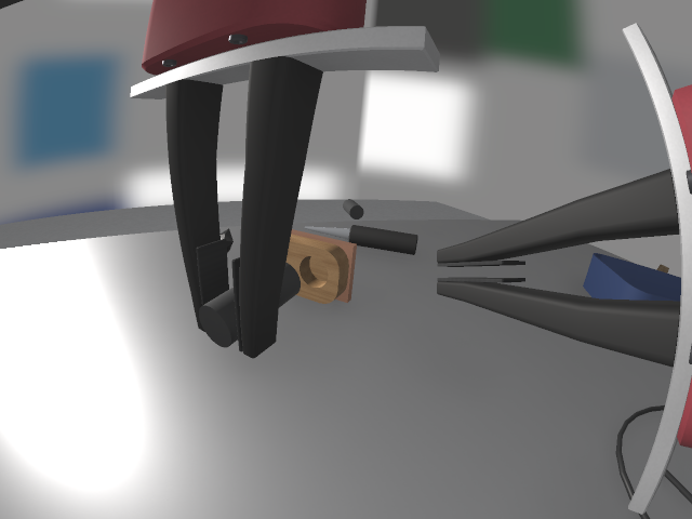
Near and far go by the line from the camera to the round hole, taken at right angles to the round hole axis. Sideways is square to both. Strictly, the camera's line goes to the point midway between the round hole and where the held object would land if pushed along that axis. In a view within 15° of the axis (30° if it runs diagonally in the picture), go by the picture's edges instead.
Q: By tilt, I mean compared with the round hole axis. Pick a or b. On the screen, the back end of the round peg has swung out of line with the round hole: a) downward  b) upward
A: a
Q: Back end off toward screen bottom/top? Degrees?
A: Toward screen bottom, 3.7°
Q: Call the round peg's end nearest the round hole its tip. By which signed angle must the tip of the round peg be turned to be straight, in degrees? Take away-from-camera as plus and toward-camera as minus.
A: +3.4°
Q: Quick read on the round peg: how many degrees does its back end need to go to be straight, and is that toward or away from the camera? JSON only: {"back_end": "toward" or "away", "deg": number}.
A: {"back_end": "toward", "deg": 3.4}
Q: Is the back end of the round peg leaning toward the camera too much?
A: No
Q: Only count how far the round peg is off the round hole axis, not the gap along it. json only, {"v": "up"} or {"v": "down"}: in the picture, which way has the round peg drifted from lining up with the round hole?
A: {"v": "up"}
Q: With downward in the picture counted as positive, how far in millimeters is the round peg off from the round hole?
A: -4 mm
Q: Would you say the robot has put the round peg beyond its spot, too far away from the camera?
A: No
